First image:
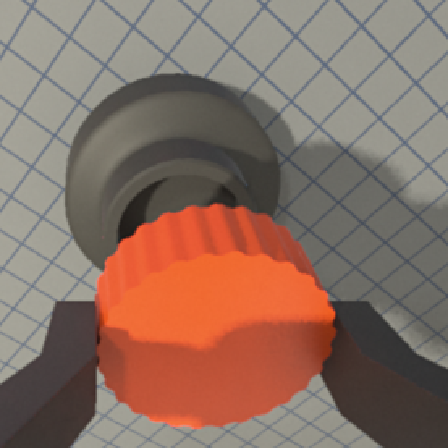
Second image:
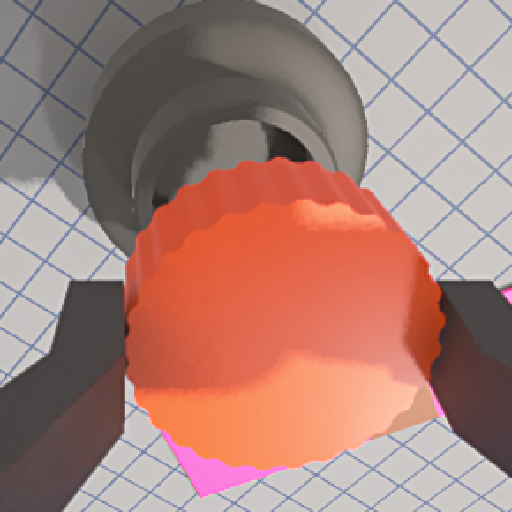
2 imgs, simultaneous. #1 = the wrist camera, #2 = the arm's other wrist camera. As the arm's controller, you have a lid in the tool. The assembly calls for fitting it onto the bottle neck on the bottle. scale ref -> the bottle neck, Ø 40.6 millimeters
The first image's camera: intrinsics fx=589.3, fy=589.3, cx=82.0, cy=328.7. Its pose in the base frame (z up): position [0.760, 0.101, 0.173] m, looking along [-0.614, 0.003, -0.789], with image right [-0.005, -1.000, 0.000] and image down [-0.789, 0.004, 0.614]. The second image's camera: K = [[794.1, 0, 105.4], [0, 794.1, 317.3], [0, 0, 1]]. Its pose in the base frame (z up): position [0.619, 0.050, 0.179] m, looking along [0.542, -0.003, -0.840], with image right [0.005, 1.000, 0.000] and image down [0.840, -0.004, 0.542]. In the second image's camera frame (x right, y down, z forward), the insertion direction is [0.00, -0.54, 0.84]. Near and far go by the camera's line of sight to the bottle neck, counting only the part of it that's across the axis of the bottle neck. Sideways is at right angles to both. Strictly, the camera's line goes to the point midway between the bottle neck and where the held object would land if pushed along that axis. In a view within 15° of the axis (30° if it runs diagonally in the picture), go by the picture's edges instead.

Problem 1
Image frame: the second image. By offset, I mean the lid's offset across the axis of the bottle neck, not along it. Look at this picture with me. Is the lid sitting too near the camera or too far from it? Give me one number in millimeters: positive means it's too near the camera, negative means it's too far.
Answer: -1.5 mm

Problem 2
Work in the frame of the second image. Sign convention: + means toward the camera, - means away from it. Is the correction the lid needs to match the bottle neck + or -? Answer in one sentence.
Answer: The correction is +.
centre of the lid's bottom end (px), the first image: [200, 299]
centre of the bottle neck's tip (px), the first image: [180, 234]
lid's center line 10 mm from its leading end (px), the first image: [208, 329]
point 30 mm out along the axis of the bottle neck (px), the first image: [198, 300]
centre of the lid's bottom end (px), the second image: [262, 294]
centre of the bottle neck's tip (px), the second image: [236, 202]
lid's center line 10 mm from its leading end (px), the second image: [273, 325]
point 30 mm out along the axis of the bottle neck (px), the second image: [262, 279]
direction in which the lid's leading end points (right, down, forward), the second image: [0.00, -0.50, 0.86]
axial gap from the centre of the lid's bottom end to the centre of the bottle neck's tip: 3.20 cm
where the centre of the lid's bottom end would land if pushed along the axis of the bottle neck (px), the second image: [235, 210]
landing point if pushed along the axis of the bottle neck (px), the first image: [181, 229]

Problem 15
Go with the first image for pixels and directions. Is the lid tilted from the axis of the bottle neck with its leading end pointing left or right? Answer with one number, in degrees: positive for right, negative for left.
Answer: +1
